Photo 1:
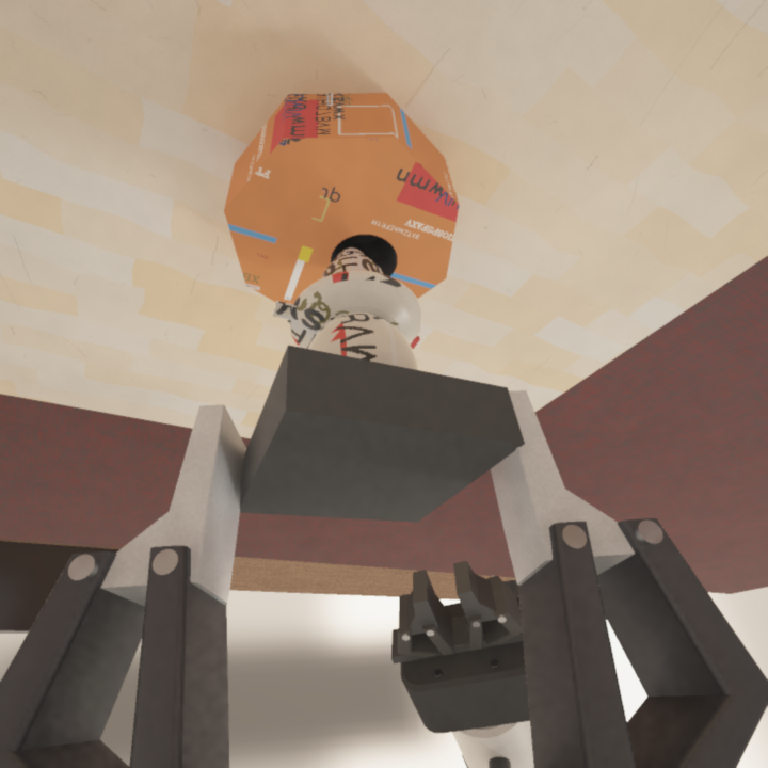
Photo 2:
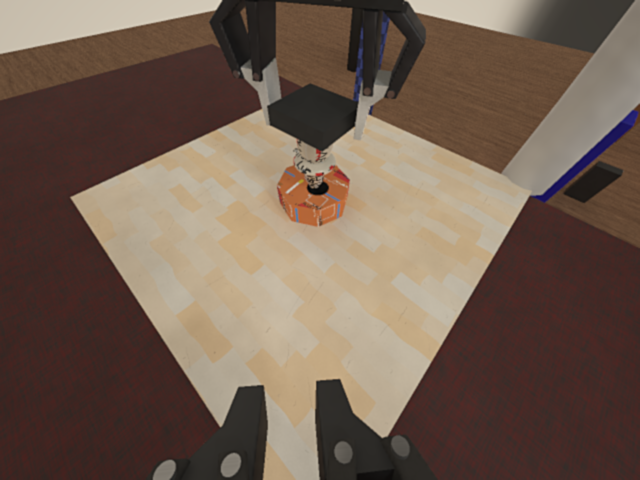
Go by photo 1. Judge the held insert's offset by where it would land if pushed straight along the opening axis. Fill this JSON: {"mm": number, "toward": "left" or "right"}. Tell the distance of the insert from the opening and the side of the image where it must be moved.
{"mm": 4, "toward": "right"}
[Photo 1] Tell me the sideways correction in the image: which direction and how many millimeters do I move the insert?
Right, 4 mm
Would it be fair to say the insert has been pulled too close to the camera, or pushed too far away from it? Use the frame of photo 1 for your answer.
pulled
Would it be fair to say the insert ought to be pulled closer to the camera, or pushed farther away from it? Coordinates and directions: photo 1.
pushed
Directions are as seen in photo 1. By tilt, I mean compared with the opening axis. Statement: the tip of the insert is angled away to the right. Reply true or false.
false
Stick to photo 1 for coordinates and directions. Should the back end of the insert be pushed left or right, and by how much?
Left, 2°
